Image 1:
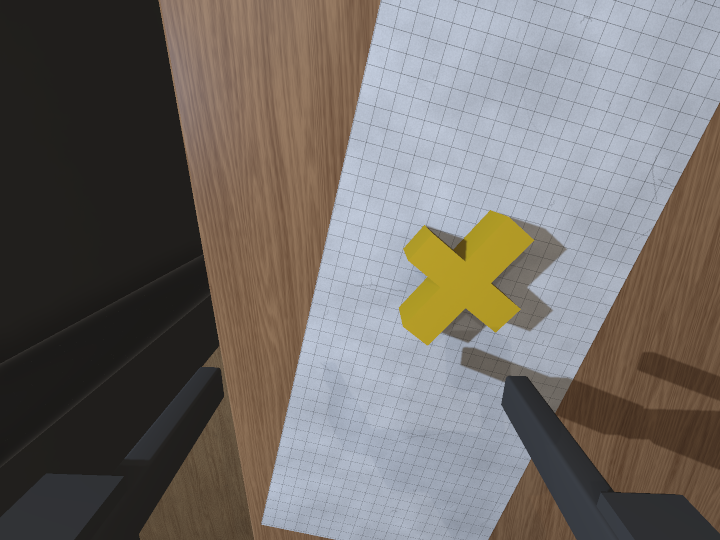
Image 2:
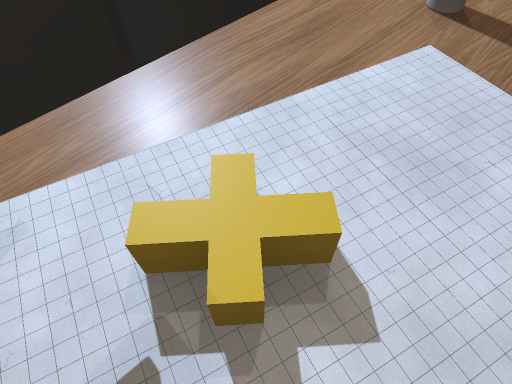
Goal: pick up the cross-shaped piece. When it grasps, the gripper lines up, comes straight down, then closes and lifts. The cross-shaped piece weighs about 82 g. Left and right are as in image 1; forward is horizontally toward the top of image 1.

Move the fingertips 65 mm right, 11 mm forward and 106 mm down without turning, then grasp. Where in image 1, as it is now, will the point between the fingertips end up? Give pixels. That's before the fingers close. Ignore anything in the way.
[461, 274]

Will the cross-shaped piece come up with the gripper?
Yes

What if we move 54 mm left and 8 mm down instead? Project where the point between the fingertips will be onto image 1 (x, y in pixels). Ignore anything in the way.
[230, 372]

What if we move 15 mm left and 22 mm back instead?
[325, 432]

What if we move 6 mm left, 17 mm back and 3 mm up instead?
[345, 427]

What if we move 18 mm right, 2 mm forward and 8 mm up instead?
[412, 396]

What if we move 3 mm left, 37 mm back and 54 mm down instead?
[357, 382]

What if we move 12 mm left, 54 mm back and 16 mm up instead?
[331, 529]

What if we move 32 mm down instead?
[363, 344]

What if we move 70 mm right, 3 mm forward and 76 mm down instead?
[481, 303]
